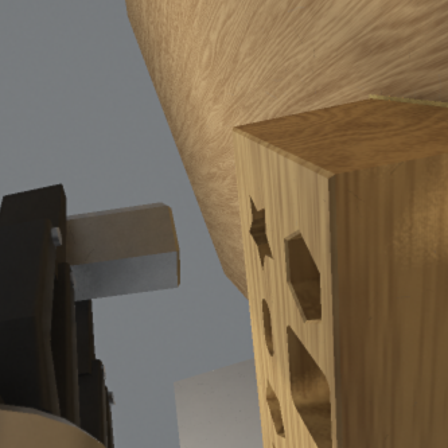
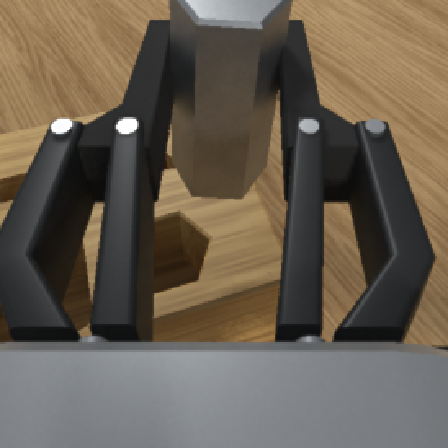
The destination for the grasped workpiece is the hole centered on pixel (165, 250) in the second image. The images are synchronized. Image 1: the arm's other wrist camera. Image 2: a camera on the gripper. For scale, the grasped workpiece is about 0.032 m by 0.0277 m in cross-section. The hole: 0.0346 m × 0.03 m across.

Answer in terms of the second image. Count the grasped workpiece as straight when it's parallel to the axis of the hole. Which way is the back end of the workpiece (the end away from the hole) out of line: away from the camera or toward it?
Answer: Toward it

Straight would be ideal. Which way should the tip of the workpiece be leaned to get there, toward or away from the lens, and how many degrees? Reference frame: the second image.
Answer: Toward the lens, 1.9°

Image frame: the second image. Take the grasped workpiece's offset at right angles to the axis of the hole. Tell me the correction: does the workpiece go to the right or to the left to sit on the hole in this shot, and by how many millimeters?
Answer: To the left, 21.5 millimeters

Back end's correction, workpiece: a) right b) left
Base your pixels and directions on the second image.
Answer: b

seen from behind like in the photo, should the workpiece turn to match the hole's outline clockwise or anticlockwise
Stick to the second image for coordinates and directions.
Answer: anticlockwise

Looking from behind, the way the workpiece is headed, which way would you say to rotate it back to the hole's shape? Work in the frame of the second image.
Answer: Counterclockwise.

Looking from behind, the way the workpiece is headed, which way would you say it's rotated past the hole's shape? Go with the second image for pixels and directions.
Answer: Clockwise.

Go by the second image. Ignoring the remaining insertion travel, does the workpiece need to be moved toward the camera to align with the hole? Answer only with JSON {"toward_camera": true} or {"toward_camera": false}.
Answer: {"toward_camera": true}

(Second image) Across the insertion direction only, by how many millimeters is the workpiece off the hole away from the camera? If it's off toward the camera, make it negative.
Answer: +3.1 mm

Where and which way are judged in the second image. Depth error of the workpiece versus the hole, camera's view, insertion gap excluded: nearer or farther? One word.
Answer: farther
